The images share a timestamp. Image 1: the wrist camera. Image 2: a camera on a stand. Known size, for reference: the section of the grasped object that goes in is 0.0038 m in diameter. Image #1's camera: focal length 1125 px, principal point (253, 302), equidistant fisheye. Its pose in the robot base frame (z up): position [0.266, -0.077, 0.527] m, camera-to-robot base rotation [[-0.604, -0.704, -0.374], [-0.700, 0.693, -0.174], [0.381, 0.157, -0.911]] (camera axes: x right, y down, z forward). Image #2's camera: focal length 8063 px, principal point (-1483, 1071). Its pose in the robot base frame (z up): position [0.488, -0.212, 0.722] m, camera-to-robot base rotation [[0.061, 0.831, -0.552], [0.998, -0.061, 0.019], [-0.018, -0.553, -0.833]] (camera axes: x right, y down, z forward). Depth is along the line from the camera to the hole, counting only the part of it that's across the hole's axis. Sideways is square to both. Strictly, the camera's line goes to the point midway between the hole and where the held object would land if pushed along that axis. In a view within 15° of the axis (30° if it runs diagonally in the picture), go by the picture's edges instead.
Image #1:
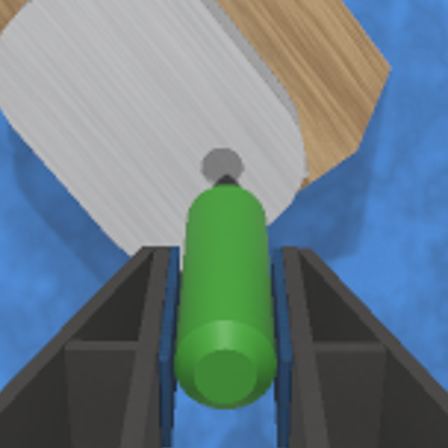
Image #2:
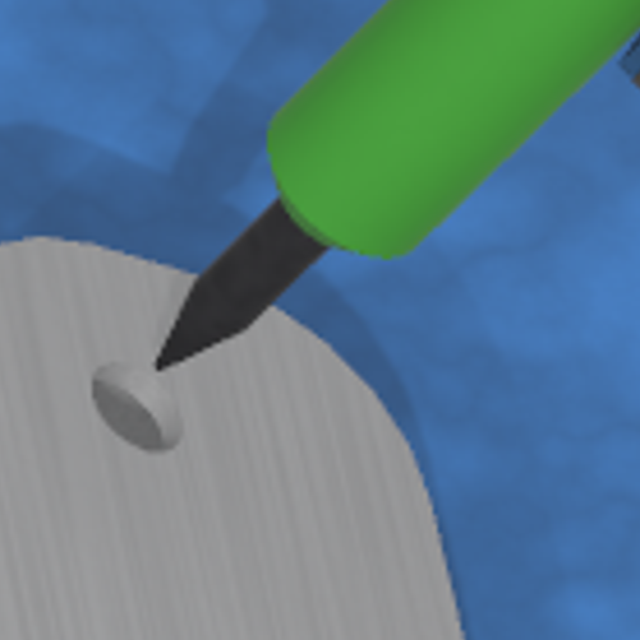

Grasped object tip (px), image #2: (158, 366)
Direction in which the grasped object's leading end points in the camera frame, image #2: [-0.44, 0.52, 0.73]
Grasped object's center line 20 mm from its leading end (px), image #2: (385, 141)
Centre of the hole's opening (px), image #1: (222, 167)
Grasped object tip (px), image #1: (227, 175)
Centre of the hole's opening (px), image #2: (136, 407)
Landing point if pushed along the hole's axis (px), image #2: (127, 397)
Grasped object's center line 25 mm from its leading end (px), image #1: (226, 249)
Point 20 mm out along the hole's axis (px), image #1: (220, 222)
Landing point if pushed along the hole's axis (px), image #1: (227, 168)
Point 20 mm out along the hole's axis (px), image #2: (361, 184)
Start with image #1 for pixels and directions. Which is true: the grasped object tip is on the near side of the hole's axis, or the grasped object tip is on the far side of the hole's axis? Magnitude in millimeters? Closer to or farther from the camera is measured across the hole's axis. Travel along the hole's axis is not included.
0.1 mm to the far side
